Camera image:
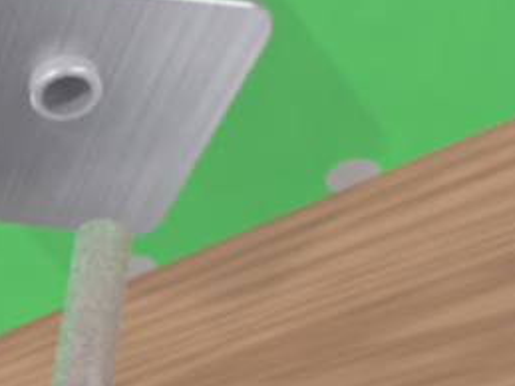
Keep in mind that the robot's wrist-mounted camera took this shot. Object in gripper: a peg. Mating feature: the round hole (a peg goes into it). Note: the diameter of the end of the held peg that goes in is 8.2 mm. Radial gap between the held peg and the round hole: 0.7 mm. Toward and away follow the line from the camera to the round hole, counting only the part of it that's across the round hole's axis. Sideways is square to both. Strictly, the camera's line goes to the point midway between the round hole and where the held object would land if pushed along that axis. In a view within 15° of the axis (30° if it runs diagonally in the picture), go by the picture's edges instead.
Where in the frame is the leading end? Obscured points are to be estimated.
[104, 232]
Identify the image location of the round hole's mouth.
[66, 95]
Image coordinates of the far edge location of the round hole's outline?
[70, 114]
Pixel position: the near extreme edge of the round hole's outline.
[62, 76]
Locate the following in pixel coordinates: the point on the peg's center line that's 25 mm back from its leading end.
[83, 371]
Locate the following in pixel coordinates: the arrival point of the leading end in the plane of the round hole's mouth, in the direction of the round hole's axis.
[72, 74]
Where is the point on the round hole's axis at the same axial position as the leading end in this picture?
[96, 253]
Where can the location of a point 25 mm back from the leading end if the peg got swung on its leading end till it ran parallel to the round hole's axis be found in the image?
[130, 364]
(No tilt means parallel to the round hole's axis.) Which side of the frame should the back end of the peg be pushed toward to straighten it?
Right
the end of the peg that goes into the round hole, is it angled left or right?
right
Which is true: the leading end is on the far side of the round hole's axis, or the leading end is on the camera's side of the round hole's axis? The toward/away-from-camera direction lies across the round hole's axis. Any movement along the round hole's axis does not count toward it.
Camera's side
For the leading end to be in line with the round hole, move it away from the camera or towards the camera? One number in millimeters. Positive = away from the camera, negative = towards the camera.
5
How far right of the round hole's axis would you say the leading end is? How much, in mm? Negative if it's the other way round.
2
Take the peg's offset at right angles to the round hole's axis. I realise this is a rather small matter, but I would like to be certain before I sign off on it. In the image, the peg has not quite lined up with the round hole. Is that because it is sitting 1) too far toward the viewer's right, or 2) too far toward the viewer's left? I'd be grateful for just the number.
1
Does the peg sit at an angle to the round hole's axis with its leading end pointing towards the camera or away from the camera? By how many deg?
Towards, 4°
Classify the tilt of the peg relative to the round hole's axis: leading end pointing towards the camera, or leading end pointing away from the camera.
Towards
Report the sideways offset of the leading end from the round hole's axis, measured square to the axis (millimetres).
5 mm
